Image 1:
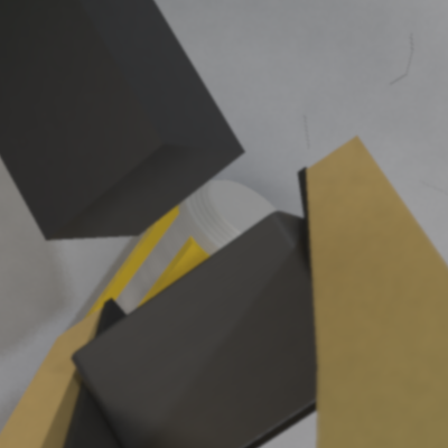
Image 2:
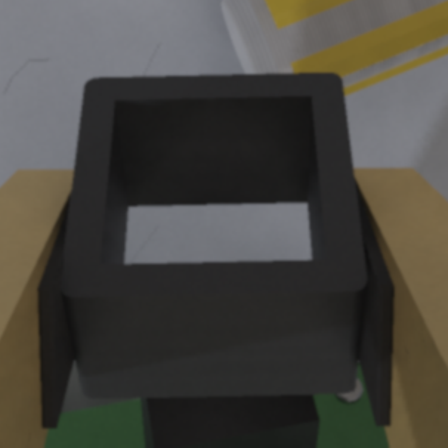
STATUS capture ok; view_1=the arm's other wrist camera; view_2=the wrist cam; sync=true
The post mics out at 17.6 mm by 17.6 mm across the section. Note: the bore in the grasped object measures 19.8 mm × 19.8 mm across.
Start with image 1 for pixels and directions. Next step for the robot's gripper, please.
Twist the grasped object 10.8° counterclockwise, as seen from its rear end. Shift the grasped object 1.0 mm left and 2.0 mm towards the camera. Then slide it straight on.
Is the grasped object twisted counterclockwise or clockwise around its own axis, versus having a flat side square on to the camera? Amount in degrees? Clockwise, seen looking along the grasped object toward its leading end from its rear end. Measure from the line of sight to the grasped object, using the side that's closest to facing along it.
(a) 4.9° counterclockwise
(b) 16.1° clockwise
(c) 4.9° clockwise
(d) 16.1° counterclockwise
d
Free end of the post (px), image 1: [149, 194]
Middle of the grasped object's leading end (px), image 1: [213, 286]
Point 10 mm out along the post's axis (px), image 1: [194, 271]
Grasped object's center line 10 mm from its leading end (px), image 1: [261, 363]
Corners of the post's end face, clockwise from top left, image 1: [45, 240], [163, 143], [245, 152], [138, 236]
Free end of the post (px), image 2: [221, 360]
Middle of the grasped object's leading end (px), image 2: [218, 280]
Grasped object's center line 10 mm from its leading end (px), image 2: [215, 220]
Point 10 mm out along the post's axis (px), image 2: [222, 310]
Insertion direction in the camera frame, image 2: [0.00, 0.74, 0.67]
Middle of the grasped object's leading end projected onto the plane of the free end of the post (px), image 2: [218, 342]
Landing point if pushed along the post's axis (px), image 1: [160, 194]
